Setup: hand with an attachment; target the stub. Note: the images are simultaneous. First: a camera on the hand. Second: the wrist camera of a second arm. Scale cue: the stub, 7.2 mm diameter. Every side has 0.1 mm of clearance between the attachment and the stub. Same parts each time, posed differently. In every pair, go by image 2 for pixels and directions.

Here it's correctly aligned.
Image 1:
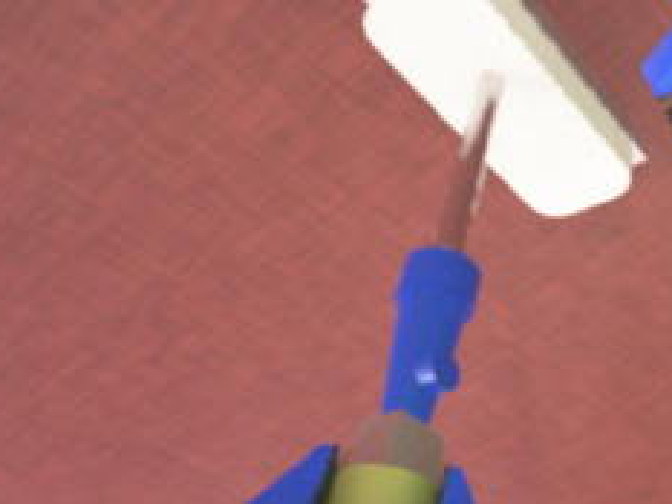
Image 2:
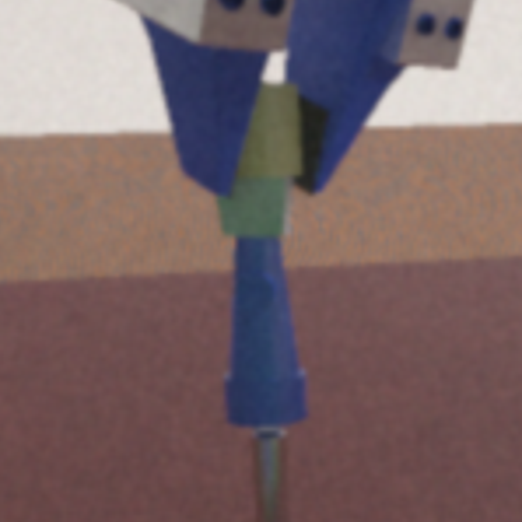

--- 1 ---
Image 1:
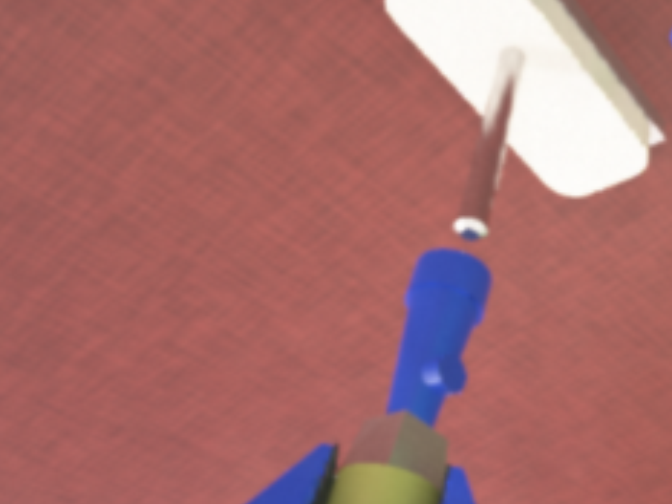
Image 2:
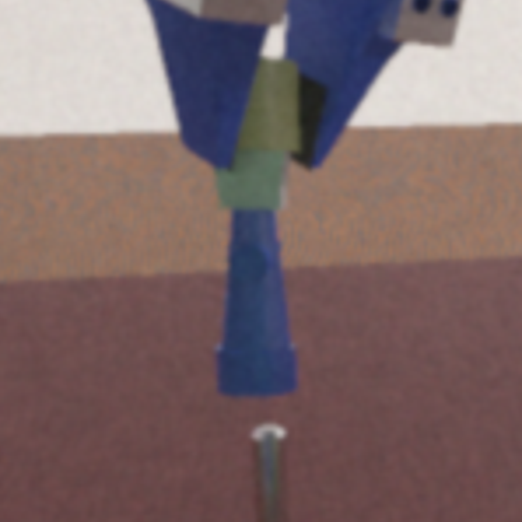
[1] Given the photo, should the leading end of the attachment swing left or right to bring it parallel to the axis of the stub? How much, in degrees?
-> 2° right

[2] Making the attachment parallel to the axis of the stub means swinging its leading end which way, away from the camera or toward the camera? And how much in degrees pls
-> 1° away

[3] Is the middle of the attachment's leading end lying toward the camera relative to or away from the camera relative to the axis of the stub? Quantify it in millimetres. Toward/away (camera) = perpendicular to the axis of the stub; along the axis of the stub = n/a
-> 4.8 mm away

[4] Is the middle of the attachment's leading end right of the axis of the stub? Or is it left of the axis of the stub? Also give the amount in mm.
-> 1.7 mm left
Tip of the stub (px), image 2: (267,428)
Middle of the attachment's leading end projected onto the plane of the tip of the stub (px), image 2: (259,423)

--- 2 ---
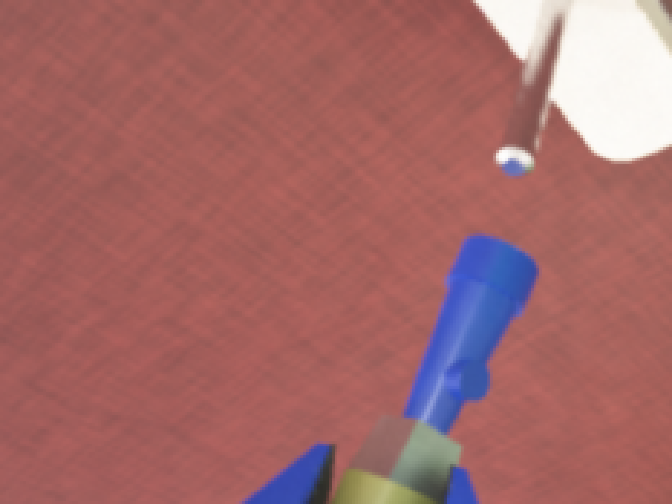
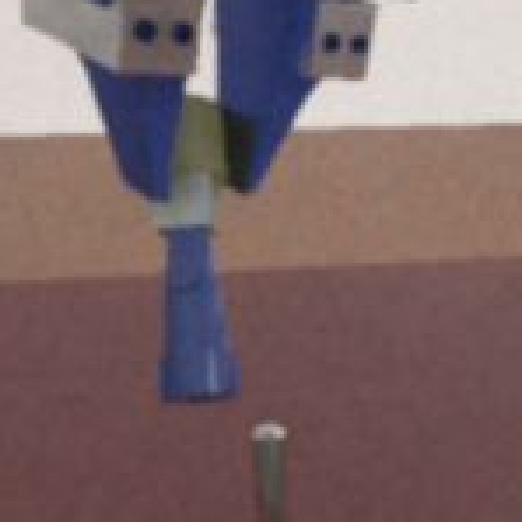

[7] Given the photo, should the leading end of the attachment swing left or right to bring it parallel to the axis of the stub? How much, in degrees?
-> 1° left

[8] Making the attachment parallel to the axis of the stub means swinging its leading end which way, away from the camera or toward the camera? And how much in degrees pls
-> 19° away

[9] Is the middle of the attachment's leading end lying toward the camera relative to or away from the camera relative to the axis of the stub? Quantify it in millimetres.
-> 17.5 mm away

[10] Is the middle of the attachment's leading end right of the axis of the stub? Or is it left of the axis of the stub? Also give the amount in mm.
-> 13.8 mm left
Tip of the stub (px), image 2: (267,428)
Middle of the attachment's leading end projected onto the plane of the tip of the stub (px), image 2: (201,414)

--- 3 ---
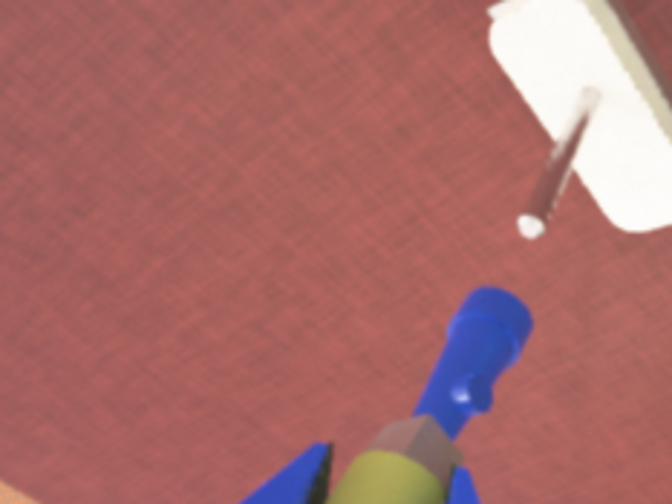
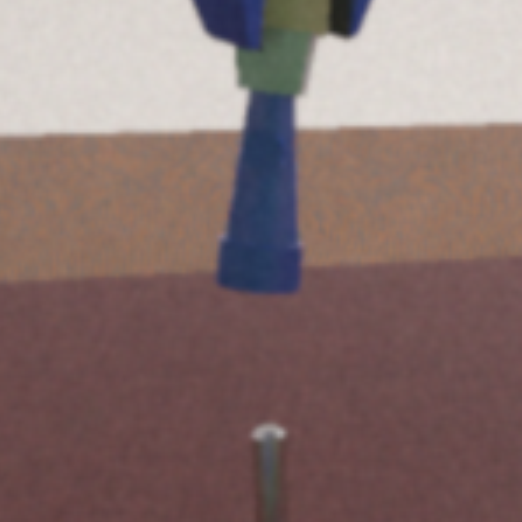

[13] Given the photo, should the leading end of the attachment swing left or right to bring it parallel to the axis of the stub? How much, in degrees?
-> 7° right

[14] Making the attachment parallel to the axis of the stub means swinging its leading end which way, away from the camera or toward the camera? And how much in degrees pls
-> 4° toward

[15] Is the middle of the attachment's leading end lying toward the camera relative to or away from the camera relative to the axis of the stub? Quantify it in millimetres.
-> 3.0 mm toward

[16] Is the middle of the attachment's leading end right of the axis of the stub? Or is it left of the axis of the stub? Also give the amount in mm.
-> 0.4 mm left
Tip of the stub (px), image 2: (267,428)
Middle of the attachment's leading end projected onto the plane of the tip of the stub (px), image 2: (266,432)

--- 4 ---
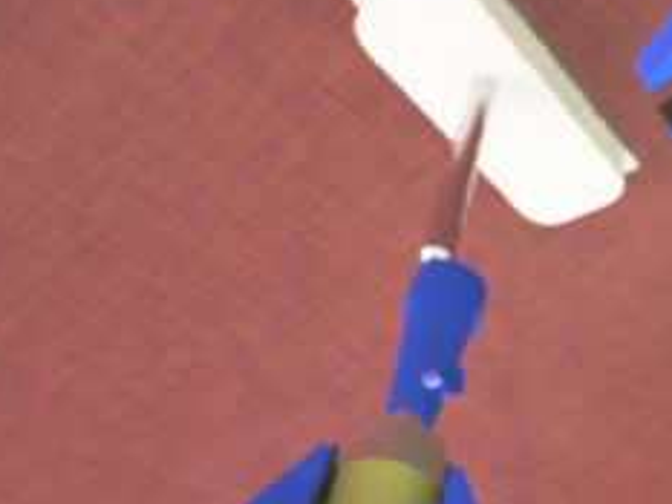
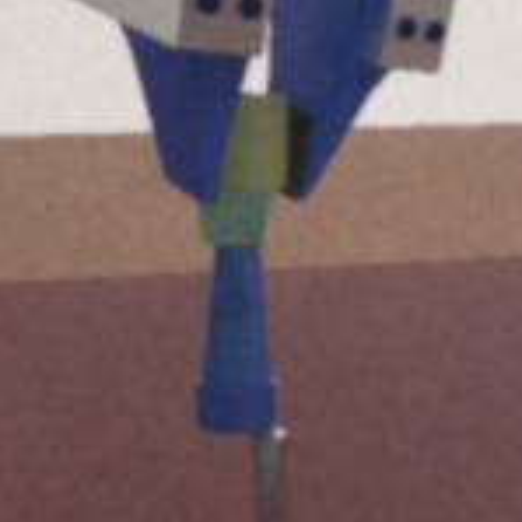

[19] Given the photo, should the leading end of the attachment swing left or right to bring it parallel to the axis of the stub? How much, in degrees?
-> 4° right

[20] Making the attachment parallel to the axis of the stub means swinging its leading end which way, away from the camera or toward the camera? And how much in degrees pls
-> 2° toward

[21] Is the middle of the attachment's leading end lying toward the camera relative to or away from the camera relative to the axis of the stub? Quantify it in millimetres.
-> 2.5 mm away

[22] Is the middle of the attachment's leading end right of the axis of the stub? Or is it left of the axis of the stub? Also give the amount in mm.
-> 6.5 mm left
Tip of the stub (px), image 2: (267,428)
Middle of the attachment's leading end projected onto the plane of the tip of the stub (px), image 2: (236,427)
